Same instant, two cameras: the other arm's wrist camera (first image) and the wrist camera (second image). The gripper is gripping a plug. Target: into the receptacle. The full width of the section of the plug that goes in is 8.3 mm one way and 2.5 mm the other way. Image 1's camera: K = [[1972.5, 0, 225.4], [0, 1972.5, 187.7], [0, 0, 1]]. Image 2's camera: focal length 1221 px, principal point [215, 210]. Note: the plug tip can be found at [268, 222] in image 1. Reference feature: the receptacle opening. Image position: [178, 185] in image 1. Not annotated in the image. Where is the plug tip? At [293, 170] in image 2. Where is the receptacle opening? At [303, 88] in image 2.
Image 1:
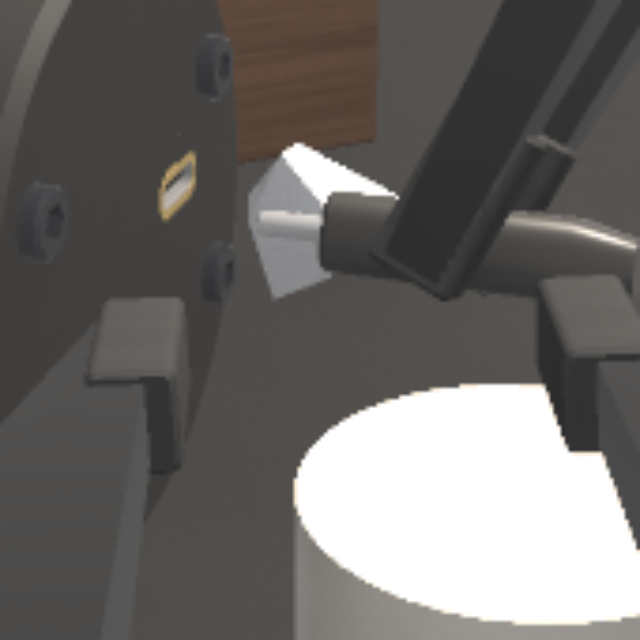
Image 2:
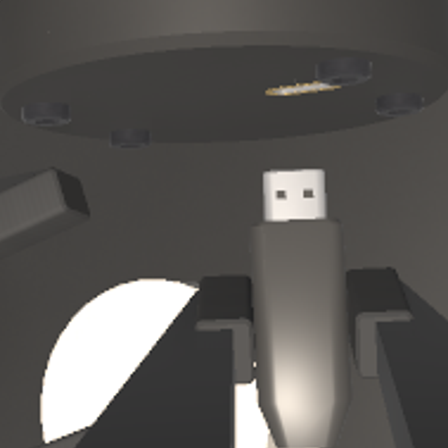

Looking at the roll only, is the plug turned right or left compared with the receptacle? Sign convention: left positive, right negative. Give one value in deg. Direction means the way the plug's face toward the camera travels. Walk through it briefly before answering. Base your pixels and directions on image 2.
Across its tip, its midline runs from [263, 172] to [323, 169]
Matched to the receptacle, that would run from [265, 174] to [321, 167]
So it's rolled about 23° right
=> -23
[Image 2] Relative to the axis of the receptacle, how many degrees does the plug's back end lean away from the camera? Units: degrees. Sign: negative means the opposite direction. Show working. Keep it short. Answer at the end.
If it were straight, the plug would be seen about 81° from end-on
It's seen about 81° from end-on
Its back end leans 81 - 81 = 0°
=> 0
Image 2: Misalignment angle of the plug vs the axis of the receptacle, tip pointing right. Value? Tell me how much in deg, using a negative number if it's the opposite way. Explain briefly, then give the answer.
Tip at [293, 170]
30 mm back along its center line: [304, 396]
If it were straight, that would be at [304, 396]
The difference has a component of 0.0 px left
At about 7.57 px/mm, that's 0.0 / 7.57 = 0.0 mm
Its back end leans asin(0.0 / 30) = 0° that way
=> 0
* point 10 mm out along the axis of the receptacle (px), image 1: [270, 196]
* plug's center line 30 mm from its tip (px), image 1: [568, 259]
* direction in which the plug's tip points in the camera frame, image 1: [-0.94, -0.11, 0.32]
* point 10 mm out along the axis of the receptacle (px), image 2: [307, 162]
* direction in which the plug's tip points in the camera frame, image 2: [-0.04, -0.99, 0.12]
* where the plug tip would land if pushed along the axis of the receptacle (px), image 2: [289, 93]
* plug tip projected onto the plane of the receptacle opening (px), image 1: [169, 210]
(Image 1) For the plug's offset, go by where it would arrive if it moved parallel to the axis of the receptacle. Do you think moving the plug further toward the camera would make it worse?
Yes
